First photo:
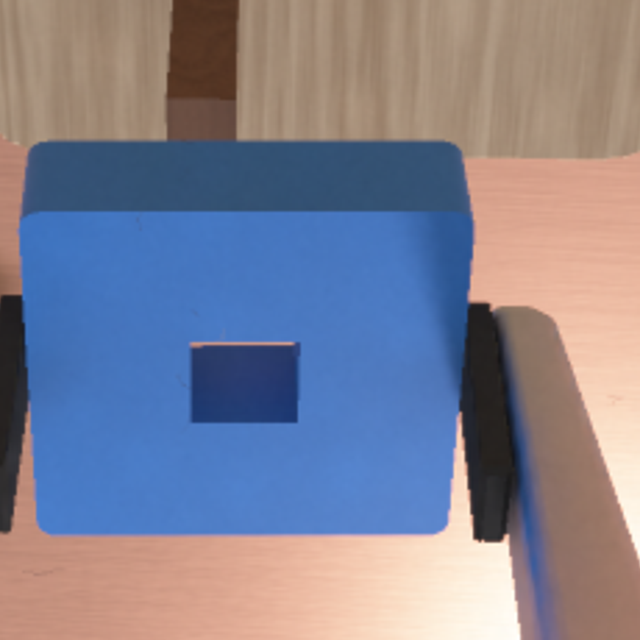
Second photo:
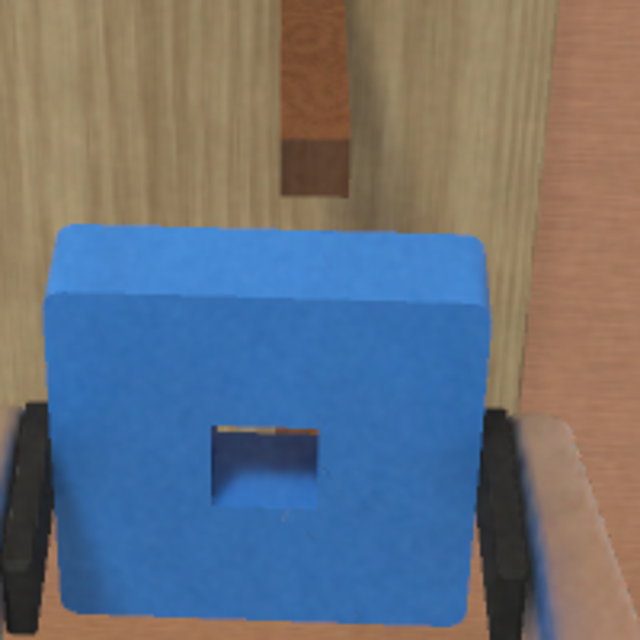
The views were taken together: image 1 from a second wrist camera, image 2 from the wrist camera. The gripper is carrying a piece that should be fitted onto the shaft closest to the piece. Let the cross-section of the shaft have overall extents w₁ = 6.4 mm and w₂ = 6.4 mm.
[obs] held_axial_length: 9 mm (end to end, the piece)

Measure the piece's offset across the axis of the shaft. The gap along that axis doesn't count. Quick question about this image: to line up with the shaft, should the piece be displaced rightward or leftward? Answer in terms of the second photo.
It should be displaced rightward.
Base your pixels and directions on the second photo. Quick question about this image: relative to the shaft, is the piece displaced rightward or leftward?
It's displaced leftward.
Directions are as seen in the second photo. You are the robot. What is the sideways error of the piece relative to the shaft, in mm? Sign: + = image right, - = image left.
-4 mm
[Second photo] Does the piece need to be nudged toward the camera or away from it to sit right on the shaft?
Toward it
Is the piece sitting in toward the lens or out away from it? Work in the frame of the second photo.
out
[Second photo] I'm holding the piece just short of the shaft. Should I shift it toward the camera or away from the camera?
I should shift it toward the camera.
